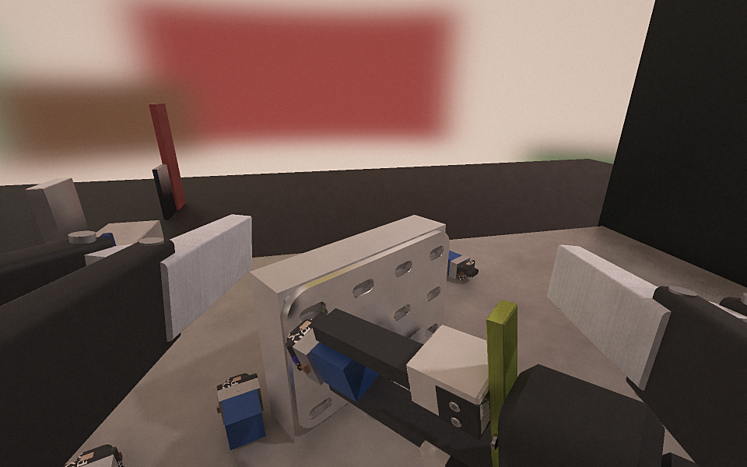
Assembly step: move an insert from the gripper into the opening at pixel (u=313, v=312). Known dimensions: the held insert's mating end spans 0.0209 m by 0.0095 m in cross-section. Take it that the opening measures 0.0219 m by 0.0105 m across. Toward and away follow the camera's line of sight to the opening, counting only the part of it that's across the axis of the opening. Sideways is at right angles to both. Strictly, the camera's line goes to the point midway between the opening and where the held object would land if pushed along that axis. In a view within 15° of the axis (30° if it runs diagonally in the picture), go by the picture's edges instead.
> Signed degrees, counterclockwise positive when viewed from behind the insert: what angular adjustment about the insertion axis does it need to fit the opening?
-14

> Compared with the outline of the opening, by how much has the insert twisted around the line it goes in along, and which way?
Anticlockwise, 14°.

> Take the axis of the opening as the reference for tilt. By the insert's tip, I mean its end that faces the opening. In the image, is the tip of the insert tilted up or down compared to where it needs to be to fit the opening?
down

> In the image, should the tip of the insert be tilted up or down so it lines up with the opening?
up

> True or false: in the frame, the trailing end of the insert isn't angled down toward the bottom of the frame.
True

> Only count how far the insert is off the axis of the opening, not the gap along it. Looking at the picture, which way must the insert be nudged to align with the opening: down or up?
Up

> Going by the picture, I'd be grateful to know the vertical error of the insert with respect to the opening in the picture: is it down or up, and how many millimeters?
Down, 15 mm

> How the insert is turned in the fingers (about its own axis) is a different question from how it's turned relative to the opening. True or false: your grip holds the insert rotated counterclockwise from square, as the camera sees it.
True

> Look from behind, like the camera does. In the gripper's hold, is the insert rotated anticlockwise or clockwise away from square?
It's rotated anticlockwise by 7 degrees.

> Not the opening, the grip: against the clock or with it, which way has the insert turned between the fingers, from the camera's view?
against

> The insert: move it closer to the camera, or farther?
Farther

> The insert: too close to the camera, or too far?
Too close

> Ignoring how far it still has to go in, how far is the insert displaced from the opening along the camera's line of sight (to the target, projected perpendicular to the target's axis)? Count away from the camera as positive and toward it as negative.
-10 mm
